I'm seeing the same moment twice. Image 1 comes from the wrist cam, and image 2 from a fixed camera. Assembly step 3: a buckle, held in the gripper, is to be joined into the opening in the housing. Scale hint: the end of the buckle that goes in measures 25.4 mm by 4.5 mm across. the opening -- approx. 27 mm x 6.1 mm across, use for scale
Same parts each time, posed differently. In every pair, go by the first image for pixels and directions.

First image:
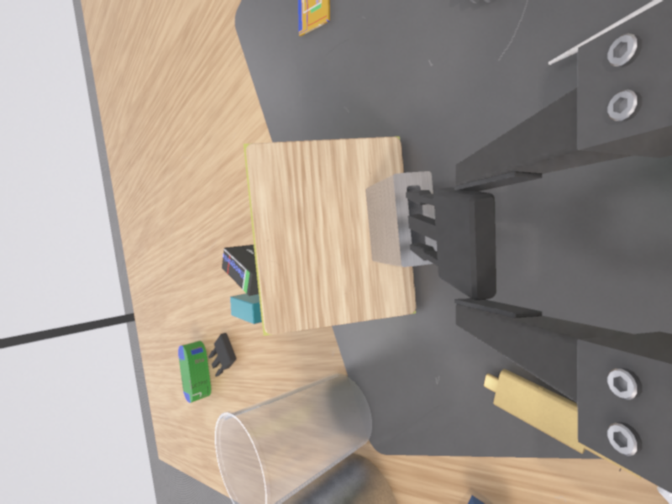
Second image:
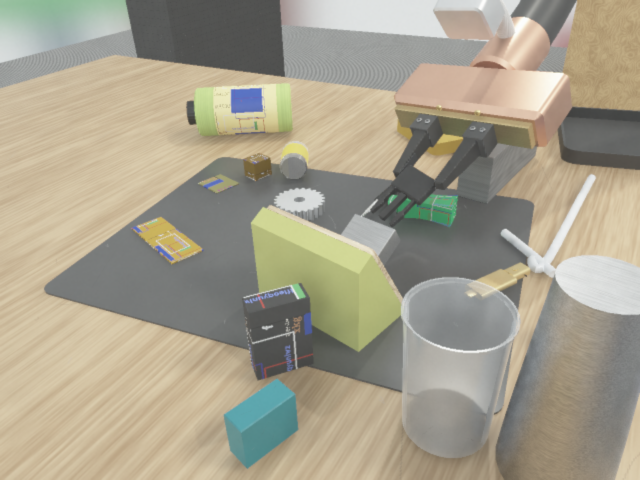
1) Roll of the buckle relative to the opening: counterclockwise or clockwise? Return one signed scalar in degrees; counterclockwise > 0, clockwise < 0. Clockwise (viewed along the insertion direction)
+4
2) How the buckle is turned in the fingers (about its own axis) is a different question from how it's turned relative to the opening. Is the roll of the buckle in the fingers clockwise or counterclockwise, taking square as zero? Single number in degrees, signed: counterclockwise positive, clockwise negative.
+10
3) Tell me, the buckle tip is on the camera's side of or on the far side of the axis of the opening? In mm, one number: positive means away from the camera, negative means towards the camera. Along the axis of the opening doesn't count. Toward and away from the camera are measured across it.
-4.0
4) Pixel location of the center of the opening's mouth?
[416, 218]
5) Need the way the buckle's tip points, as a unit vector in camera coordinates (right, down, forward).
[-0.22, -0.22, 0.95]
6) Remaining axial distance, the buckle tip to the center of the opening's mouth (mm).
6.1 mm

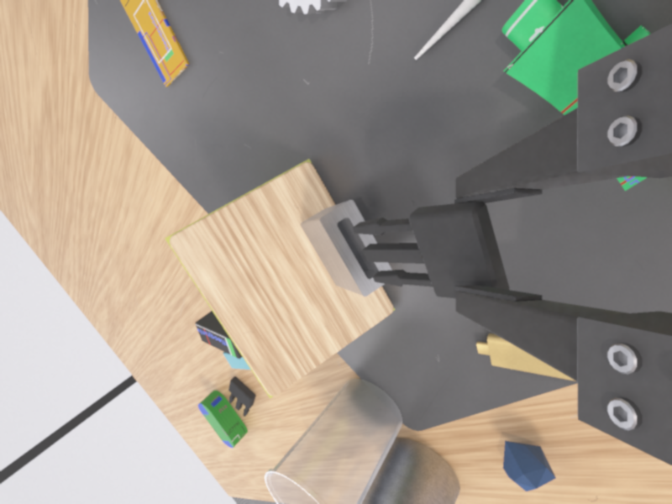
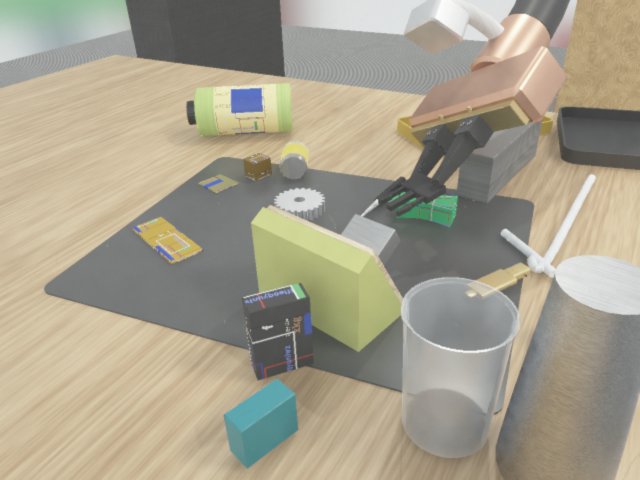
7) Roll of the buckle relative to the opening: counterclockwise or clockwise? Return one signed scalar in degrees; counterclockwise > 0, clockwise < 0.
-1
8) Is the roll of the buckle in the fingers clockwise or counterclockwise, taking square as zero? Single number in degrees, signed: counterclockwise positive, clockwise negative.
+30
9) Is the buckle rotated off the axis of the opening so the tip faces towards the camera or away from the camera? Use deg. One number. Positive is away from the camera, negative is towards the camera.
-25
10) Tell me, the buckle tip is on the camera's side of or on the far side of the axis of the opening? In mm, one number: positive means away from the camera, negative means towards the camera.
-2.3
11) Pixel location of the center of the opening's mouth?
[358, 248]
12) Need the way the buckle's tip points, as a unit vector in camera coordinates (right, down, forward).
[-0.67, 0.01, 0.74]
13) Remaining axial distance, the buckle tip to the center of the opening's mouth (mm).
16.8 mm

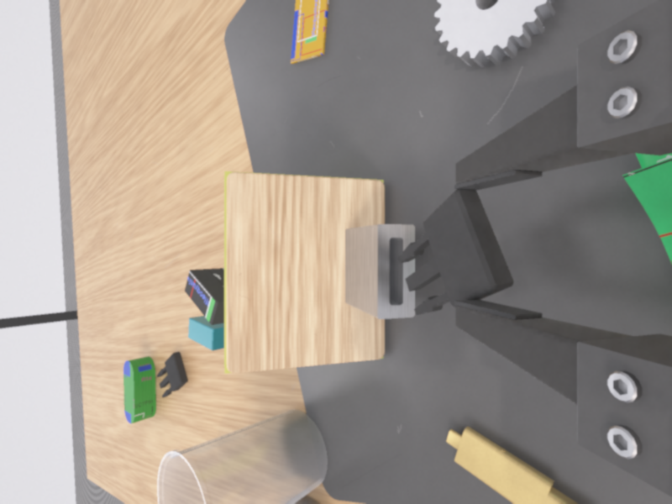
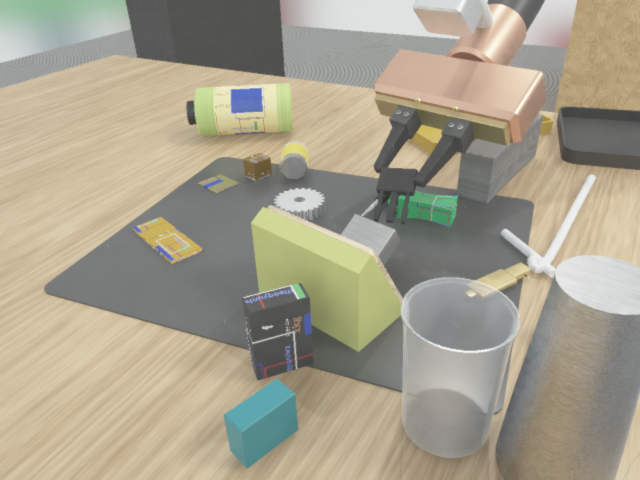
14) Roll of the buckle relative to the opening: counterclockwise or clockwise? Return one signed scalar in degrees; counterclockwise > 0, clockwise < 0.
+8
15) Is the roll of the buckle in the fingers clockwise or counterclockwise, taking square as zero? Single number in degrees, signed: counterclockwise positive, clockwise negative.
+9
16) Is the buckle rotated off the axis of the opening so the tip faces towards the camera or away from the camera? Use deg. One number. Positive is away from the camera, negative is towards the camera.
+6
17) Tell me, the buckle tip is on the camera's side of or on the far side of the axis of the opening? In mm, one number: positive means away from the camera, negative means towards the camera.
+3.0
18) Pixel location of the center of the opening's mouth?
[396, 271]
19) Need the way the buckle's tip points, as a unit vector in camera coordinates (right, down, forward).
[-0.24, 0.37, 0.89]
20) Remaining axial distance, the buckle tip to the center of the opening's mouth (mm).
8.7 mm

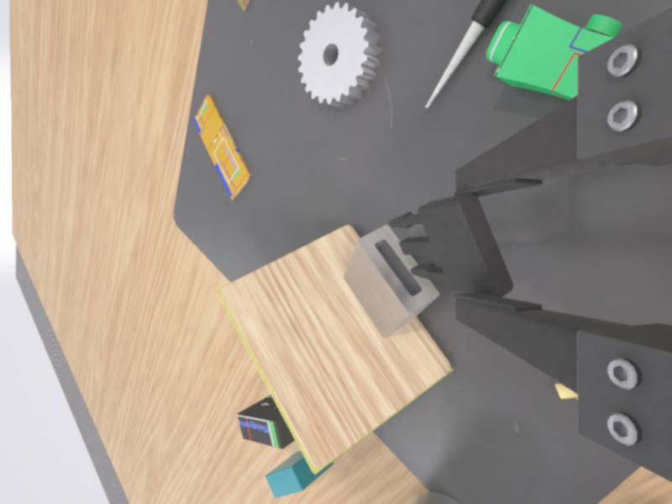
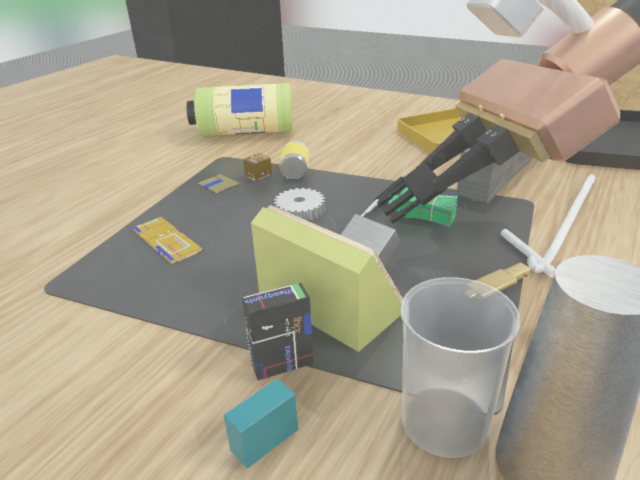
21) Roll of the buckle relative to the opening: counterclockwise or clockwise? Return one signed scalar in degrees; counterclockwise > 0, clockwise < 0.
-1
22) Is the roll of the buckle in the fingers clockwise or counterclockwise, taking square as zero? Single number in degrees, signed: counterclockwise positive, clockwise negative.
+26
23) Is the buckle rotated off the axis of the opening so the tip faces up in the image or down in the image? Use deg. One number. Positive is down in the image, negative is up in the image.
-26
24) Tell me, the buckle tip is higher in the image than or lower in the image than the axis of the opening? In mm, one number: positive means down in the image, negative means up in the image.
-2.8
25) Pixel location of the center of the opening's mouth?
[397, 266]
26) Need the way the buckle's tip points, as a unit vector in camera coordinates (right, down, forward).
[-0.30, 0.00, 0.96]
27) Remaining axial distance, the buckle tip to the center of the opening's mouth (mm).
13.4 mm

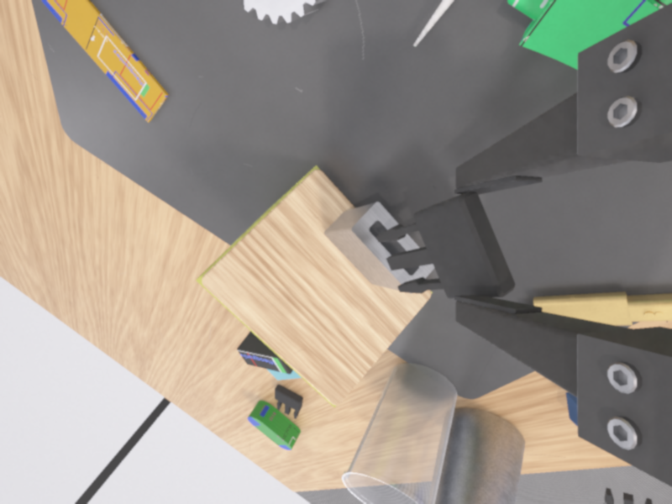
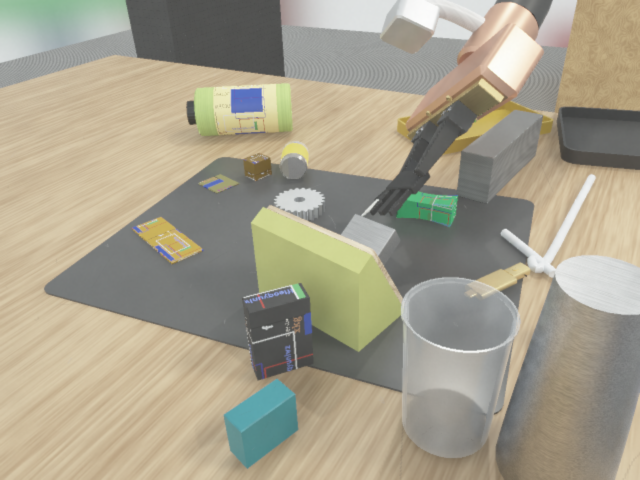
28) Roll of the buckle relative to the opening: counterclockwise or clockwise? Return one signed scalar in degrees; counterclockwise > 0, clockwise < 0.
-22
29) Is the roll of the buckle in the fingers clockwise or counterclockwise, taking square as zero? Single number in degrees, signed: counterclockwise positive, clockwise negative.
+22
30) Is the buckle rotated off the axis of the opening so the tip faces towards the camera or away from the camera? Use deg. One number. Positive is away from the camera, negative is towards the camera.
-8
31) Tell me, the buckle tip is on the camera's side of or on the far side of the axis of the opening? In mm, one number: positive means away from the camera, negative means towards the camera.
-4.7
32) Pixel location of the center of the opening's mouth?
[394, 248]
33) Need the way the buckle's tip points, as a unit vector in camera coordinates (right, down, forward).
[-0.43, 0.15, 0.89]
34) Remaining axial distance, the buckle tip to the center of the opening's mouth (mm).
8.3 mm

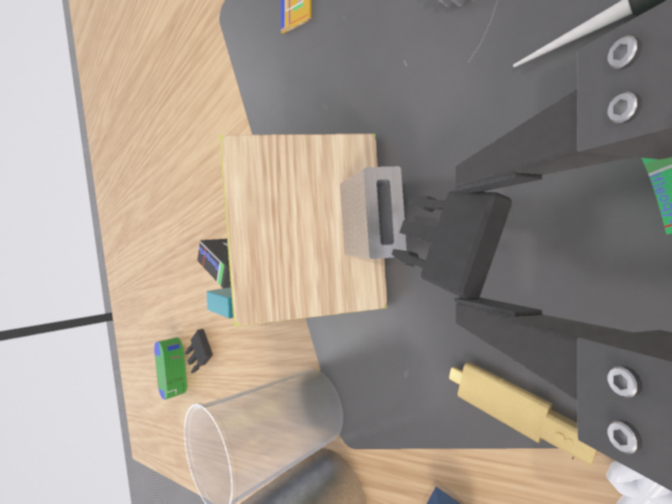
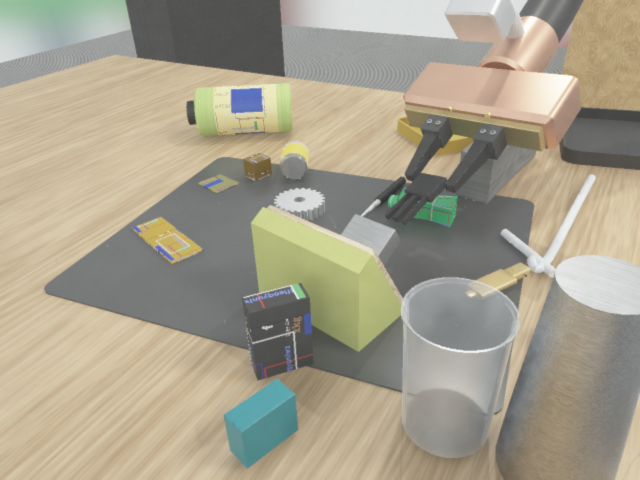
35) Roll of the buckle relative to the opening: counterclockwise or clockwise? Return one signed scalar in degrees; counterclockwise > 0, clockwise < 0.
-20
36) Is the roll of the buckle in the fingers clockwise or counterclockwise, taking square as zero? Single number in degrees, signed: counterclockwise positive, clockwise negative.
-16
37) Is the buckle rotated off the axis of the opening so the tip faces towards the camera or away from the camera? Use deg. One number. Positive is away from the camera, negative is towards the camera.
-2
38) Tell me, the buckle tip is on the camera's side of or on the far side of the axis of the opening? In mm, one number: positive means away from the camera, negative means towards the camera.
+2.7
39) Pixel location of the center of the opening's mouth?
[385, 212]
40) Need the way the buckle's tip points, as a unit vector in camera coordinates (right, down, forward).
[-0.29, -0.15, 0.94]
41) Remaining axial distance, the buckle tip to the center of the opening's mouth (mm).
11.9 mm
